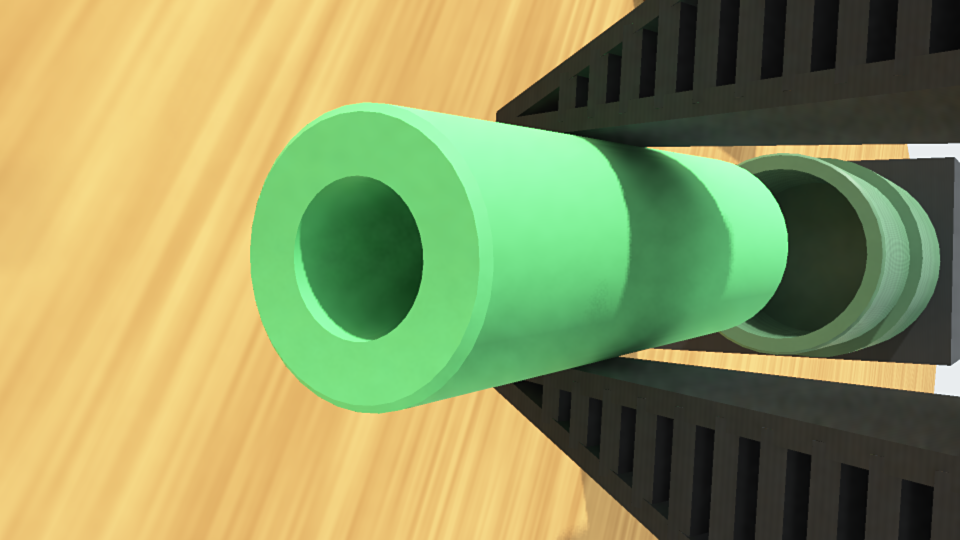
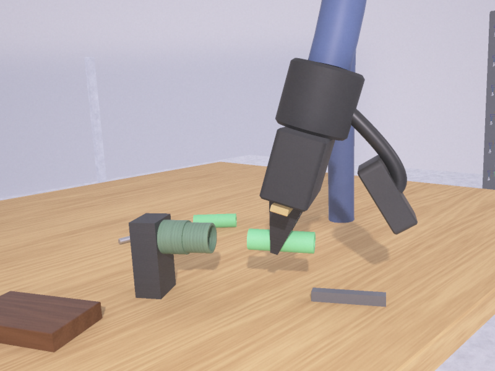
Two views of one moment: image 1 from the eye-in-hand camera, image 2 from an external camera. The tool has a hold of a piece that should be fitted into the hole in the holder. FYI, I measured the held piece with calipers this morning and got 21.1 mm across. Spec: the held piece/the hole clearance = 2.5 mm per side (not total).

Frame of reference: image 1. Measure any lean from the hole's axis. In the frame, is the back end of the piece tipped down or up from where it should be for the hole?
down
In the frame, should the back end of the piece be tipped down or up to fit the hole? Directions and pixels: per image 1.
up
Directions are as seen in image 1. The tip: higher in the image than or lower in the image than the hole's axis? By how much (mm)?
0.0 mm
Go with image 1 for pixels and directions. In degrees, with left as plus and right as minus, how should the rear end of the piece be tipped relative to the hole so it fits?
-3°
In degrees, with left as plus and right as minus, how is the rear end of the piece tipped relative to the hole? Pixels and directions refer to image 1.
+3°
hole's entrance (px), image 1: (777, 253)
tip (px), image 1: (700, 245)
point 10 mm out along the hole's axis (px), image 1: (760, 252)
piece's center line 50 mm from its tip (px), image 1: (478, 254)
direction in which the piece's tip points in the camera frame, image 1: [0.54, -0.03, 0.84]
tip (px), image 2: (248, 238)
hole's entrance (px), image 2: (212, 238)
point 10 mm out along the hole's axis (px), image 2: (221, 238)
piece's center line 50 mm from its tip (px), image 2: (298, 241)
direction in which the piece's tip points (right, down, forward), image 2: [-0.98, -0.04, 0.19]
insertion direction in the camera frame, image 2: [-0.97, 0.00, 0.24]
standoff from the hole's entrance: 38.6 mm
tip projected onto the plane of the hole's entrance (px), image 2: (212, 237)
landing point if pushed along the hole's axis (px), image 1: (779, 253)
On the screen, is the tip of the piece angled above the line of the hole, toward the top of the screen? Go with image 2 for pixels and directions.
Yes
